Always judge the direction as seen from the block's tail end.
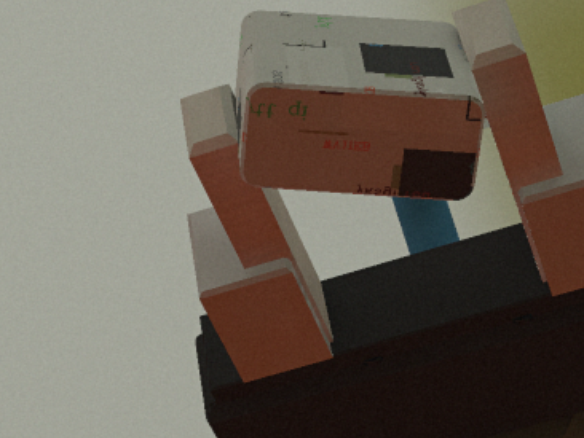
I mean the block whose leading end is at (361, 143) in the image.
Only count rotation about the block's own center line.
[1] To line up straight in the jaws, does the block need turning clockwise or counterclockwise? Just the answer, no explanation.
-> Clockwise
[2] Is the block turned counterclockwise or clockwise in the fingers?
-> Counterclockwise
